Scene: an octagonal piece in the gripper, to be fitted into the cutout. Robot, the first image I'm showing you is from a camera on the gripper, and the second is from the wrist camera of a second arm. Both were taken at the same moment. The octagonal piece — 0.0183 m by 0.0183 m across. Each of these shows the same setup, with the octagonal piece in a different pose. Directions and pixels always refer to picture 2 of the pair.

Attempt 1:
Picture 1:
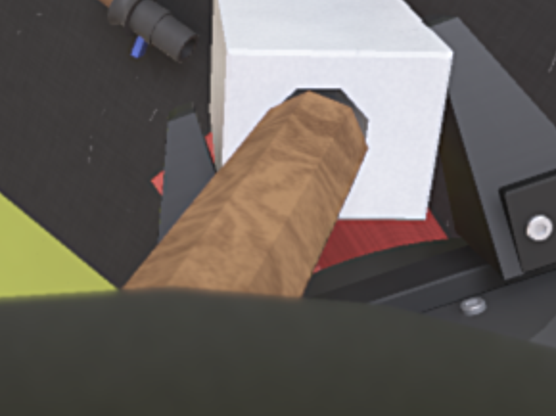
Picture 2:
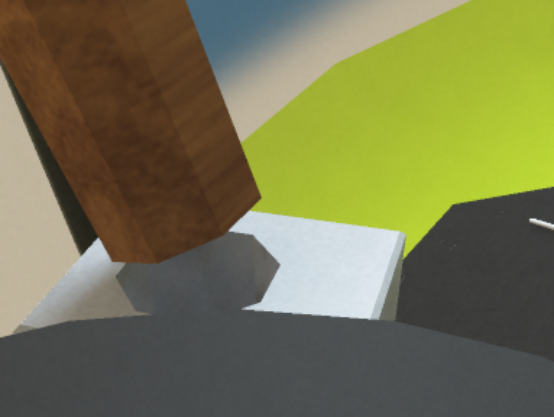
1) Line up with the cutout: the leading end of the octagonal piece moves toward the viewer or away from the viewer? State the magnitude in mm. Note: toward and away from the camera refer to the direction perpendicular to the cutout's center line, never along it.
1.5 mm toward

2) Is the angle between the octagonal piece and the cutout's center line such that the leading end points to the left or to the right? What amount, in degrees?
17 degrees right

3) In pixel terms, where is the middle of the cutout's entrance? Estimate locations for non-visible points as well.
(197, 270)

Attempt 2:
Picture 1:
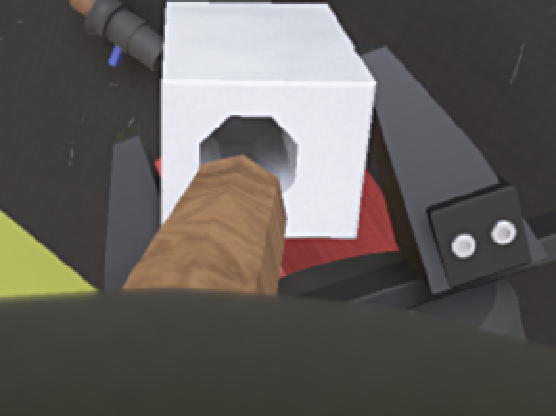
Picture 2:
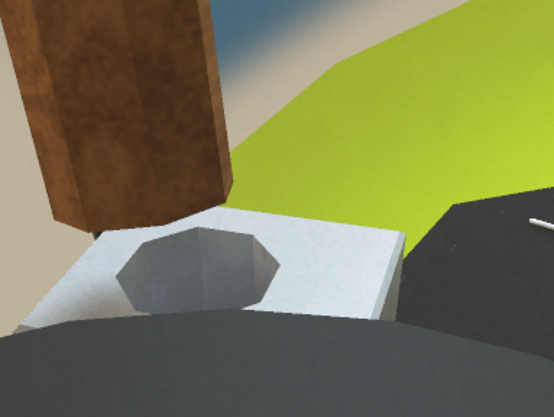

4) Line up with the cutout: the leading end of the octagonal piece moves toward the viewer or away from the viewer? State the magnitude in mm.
2.3 mm away

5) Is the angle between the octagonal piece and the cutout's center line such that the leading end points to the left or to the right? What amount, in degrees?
3 degrees right

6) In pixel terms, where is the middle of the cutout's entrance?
(197, 270)

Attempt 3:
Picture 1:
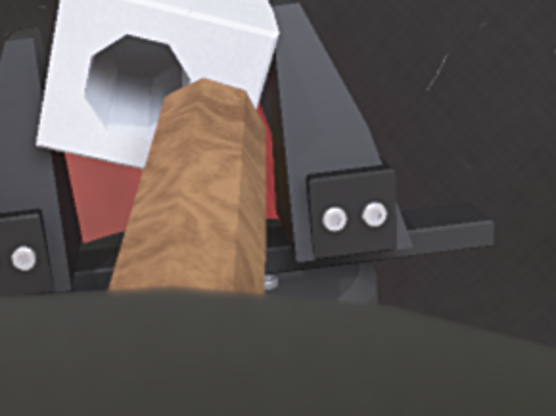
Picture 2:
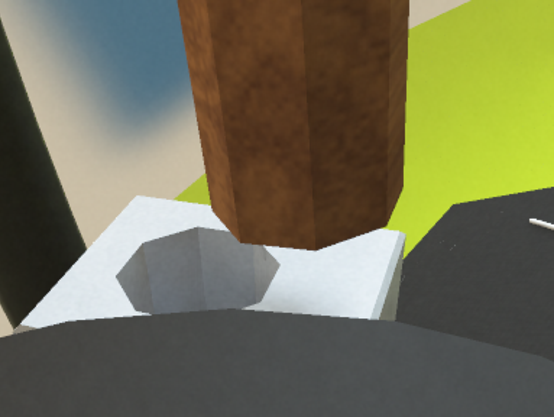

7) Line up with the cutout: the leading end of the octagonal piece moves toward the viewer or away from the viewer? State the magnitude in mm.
5.4 mm away

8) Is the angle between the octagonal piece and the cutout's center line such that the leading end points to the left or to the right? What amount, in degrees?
4 degrees right

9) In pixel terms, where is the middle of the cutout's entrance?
(197, 270)

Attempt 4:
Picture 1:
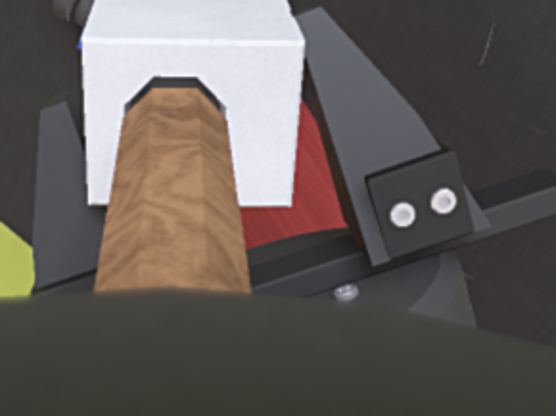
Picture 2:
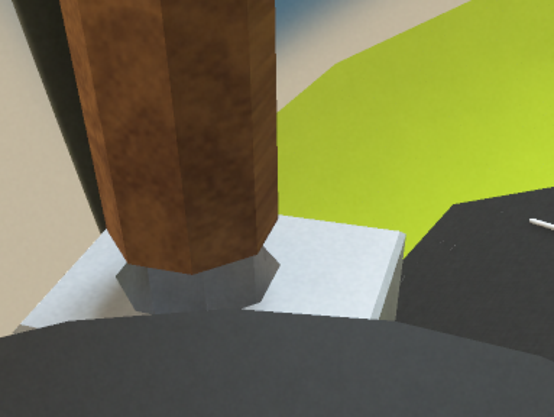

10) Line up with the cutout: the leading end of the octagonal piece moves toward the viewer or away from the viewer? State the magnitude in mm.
0.0 mm

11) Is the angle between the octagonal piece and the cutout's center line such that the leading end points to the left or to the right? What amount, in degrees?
0 degrees

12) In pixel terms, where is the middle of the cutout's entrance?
(197, 270)

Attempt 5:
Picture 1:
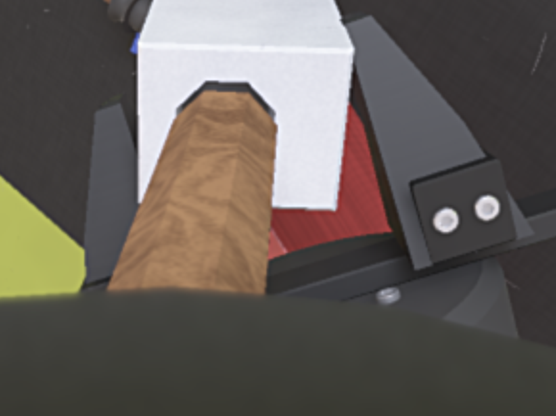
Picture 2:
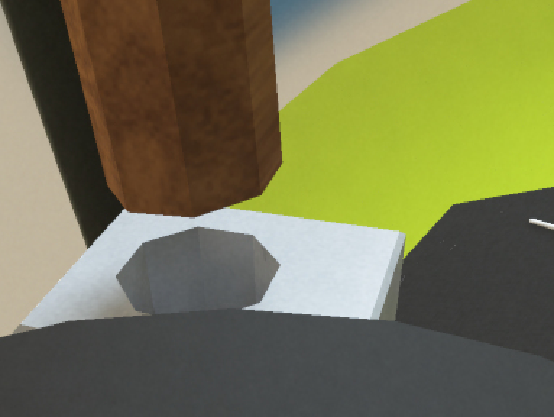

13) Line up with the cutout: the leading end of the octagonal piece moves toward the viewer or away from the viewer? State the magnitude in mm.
1.6 mm toward

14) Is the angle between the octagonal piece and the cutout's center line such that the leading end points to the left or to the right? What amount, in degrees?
3 degrees right

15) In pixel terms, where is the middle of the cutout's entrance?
(197, 270)
